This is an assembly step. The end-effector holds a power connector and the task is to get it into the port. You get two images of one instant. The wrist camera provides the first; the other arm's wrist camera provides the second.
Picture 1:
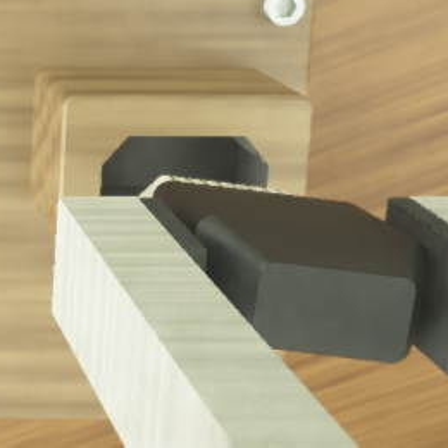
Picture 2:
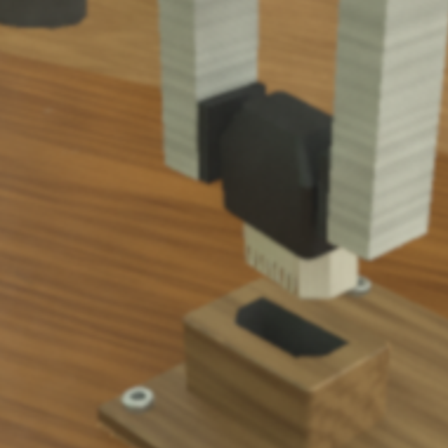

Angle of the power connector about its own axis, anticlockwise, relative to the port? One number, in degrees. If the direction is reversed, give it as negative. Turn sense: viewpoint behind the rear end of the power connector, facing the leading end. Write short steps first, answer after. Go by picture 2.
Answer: Across its leading end, its midline runs from [272, 281] to [317, 260]
Matched to the port, that would run from [274, 282] to [314, 259]
So it's rolled about 7° clockwise
Final answer: -7

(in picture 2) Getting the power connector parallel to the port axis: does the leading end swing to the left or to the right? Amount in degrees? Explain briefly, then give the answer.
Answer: Leading end at [295, 270]
20 mm back along its center line: [291, 164]
If it were straight, that would be at [296, 161]
The difference has a component of 5.4 px to the left
At about 6.2 px/mm, that's 5.4 / 6.2 = 0.9 mm
Its rear end leans asin(0.9 / 20) = 3° that way, so its leading end points to the right
Final answer: Left, 3°

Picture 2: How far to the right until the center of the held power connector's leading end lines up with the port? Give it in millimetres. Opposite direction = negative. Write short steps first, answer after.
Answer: Leading end at [295, 270], port at [284, 329]
Gap along the axis ≈ 10.9 mm
Pushed straight in, it lands at [294, 324]
Its miss has a component of 9.4 px to the right
Scale that way ≈ 5.64 px/mm
Offset = 9.4 / 5.64 = 1.7 mm
Final answer: -1.7

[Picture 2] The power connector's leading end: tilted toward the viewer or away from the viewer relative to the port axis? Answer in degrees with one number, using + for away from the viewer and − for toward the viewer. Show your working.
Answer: If it were straight, the power connector would be seen about 61° from end-on
It's seen about 57° from end-on
Its rear end leans 61 - 57 = 4° toward the viewer, so its leading end points away from the viewer
Final answer: 4

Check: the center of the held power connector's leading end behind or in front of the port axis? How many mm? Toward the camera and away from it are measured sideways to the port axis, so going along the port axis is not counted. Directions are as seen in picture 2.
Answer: Behind, 1.6 mm
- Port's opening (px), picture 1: [184, 173]
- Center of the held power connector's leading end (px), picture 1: [215, 220]
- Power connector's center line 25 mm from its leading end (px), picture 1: [313, 297]
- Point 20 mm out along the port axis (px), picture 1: [249, 231]
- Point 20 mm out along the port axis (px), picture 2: [285, 226]
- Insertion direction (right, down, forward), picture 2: [0.00, 0.78, 0.63]
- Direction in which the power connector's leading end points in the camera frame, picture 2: [0.04, 0.74, 0.67]
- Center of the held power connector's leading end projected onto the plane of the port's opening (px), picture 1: [182, 190]

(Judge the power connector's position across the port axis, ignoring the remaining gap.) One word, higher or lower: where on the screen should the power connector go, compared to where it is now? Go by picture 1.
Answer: higher

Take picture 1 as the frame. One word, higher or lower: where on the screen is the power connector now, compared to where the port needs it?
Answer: lower
